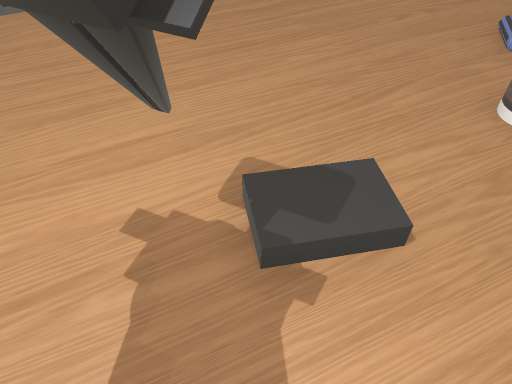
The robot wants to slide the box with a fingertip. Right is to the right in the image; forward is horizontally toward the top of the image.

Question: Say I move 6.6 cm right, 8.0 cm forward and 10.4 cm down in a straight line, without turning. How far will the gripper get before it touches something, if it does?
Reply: All the way
